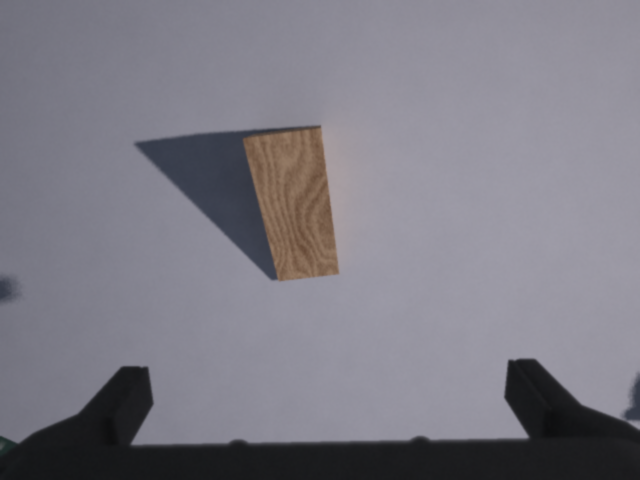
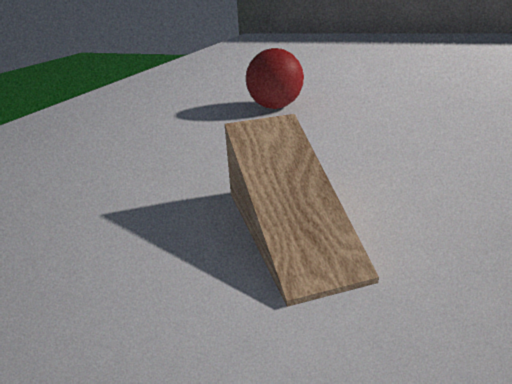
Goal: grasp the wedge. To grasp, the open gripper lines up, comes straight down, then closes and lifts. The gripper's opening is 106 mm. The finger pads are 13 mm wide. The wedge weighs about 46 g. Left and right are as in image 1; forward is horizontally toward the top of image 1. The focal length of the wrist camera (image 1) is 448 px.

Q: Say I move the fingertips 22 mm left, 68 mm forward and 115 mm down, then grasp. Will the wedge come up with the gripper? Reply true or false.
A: true
